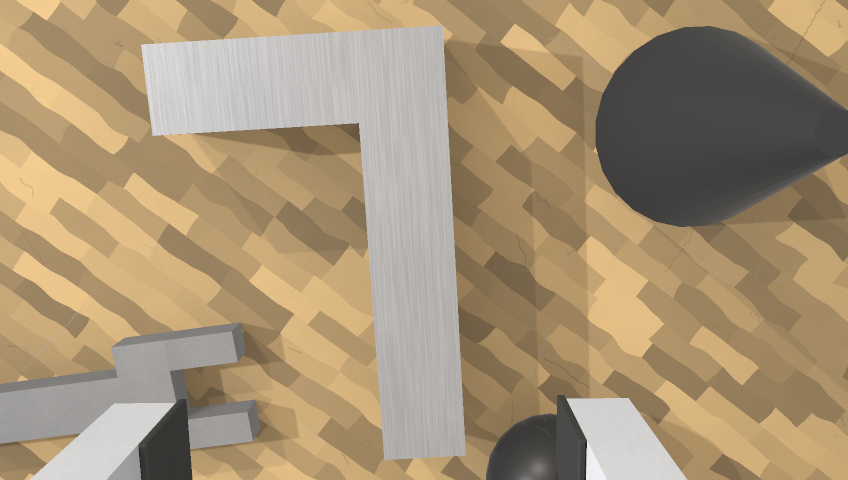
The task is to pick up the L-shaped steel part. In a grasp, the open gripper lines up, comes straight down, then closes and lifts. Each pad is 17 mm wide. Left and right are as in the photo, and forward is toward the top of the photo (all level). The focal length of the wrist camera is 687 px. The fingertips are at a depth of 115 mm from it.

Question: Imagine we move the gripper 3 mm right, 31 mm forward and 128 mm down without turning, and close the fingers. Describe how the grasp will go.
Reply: It's held firmly, and lifts cleanly.
